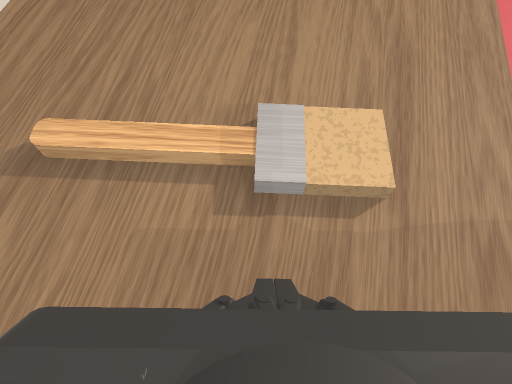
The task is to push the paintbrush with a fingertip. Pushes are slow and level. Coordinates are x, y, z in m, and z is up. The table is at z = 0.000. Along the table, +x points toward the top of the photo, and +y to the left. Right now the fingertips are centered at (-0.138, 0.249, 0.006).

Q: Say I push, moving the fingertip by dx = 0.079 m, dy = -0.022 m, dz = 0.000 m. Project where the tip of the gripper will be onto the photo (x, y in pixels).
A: (308, 143)

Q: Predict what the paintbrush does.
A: It slides, and turns counterclockwise by about 15° (seen from above).

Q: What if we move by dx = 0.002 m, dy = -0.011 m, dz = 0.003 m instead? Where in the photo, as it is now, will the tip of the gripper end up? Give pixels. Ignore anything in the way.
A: (298, 282)

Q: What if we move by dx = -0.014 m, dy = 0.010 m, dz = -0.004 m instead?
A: (250, 321)
